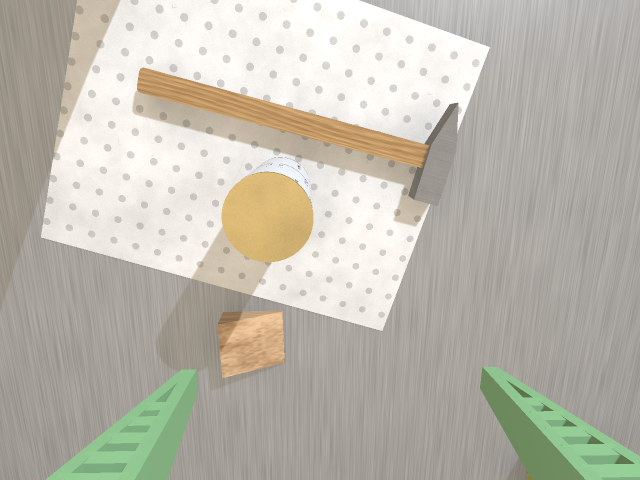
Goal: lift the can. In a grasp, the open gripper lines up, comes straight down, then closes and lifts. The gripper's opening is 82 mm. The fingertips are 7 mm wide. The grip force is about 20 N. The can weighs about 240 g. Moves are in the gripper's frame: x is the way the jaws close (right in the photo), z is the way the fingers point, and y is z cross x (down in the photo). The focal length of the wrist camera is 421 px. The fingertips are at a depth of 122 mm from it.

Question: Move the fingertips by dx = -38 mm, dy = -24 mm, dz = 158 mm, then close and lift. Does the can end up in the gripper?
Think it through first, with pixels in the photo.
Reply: Open fingertips: [196, 203] and [327, 203]
Their height above the table: 109 mm
Way in: clear.
The fingers overlap it by 25 mm from their tips.
Width at the pads: 54 mm
Once gripped, the pads press on it head-on.
Weight: about 240 g
Center of mass: [275, 199], 4 mm horizontally from the middle of where it's gripped
The pads can hold that.
Answer: Yes.

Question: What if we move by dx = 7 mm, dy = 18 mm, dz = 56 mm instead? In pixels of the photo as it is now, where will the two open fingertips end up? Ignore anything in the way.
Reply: [248, 341] and [439, 340]

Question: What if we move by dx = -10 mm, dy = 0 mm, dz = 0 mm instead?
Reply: [162, 380] and [447, 377]

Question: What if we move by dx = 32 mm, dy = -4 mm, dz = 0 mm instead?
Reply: [311, 365] and [592, 363]

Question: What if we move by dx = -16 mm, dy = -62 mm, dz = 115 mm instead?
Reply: [215, 144] and [374, 145]
